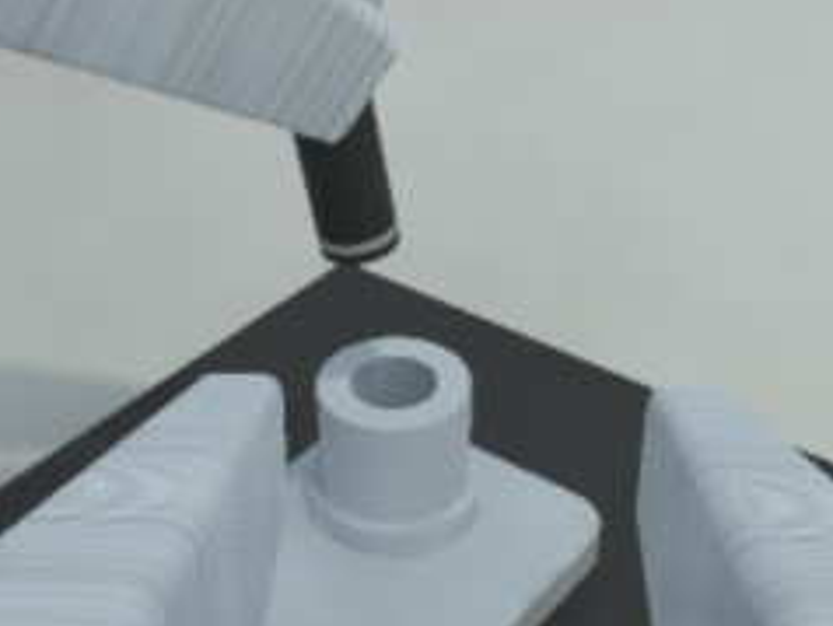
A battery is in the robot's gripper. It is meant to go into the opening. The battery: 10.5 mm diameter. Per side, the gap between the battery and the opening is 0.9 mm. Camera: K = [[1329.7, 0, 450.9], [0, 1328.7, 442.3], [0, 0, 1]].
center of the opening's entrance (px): (393, 381)
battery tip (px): (361, 245)
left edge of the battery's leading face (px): (322, 252)
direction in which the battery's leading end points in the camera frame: [0.15, 0.76, 0.63]
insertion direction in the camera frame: [-0.01, 0.77, 0.64]
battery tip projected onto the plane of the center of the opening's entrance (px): (366, 371)
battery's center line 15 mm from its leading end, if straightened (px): (356, 139)

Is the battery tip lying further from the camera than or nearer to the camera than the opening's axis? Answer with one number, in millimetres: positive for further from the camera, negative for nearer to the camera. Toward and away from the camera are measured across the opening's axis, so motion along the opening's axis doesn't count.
2.7

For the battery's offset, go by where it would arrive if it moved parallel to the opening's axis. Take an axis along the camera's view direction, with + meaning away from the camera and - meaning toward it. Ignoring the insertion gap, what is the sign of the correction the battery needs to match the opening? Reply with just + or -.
-

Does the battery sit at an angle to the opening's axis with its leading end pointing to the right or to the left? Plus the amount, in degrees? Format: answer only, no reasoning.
right, 9 deg
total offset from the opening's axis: 4.6 mm
